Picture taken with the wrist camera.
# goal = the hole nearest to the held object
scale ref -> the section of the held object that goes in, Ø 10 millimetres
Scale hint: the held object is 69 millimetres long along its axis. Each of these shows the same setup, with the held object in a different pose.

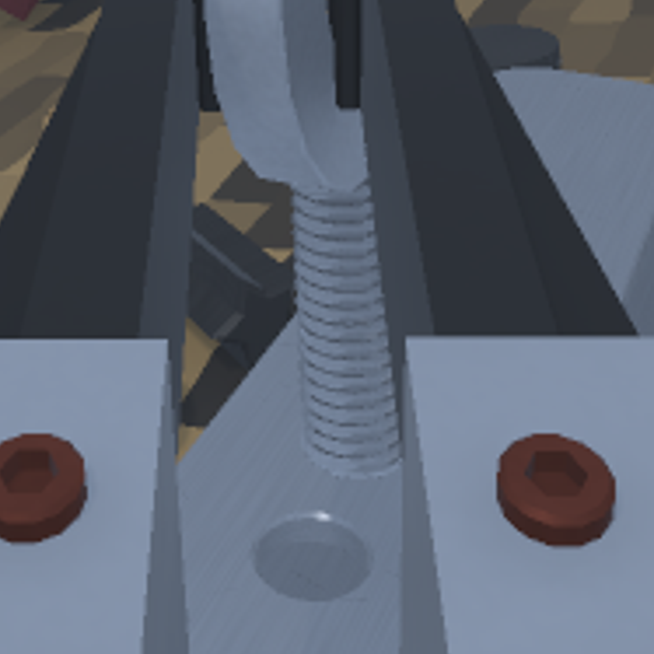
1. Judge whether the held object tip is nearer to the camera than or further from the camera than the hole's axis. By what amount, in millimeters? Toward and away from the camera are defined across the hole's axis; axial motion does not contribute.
0.0 mm
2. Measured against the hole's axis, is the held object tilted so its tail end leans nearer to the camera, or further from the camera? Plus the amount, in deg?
3° further

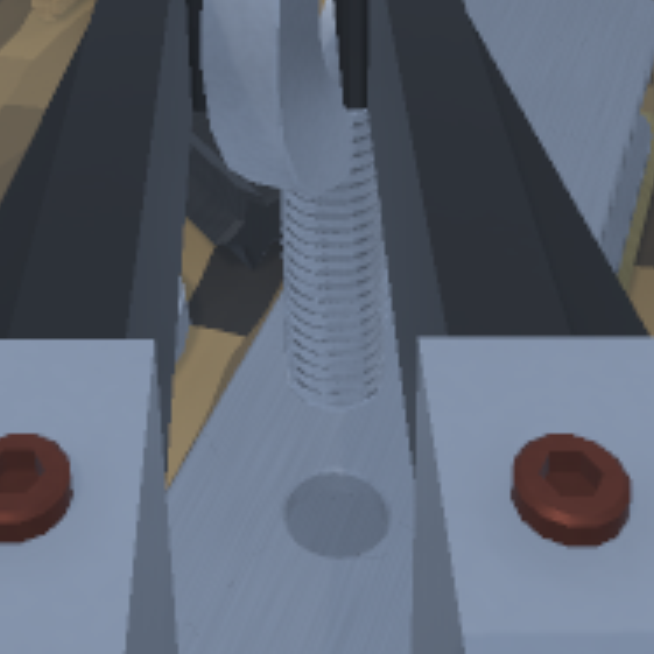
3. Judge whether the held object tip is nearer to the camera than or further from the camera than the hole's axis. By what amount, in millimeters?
0.0 mm
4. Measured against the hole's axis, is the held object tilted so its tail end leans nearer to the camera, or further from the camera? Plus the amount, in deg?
0°

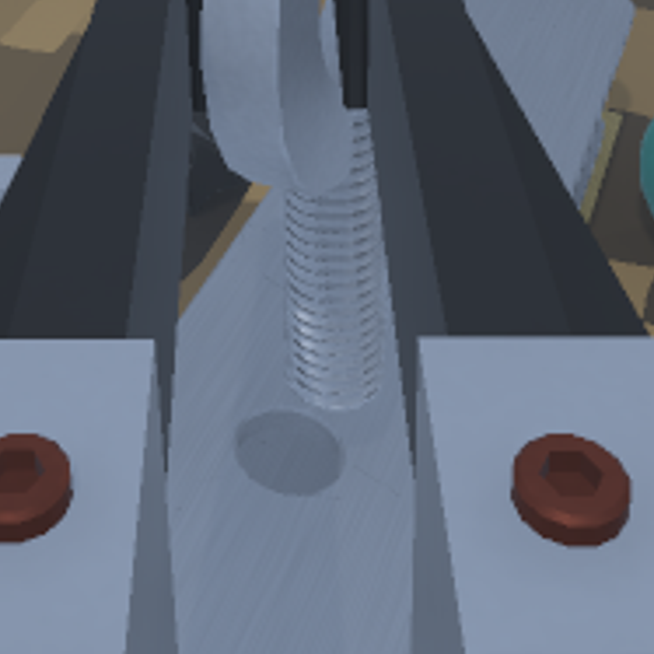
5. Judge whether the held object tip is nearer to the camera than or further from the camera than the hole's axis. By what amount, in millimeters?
2.0 mm further

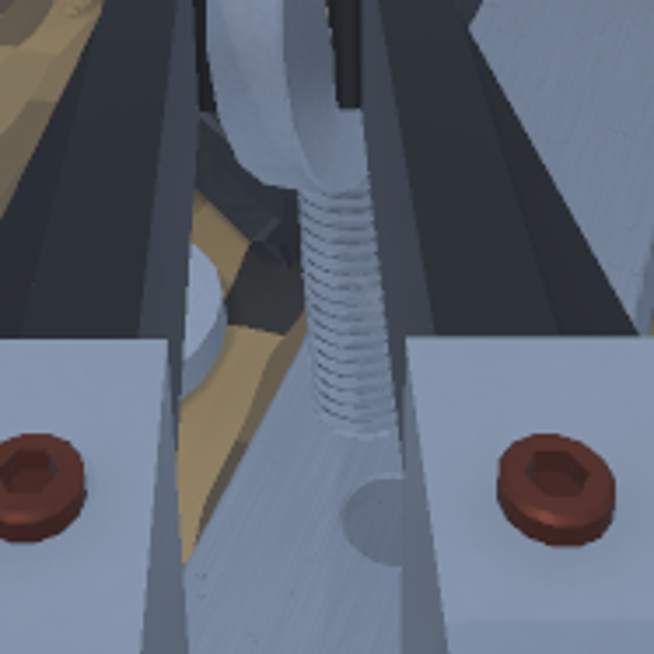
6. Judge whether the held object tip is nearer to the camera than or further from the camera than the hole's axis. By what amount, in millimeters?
2.0 mm nearer
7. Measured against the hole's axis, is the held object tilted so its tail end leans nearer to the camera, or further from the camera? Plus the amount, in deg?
5° further
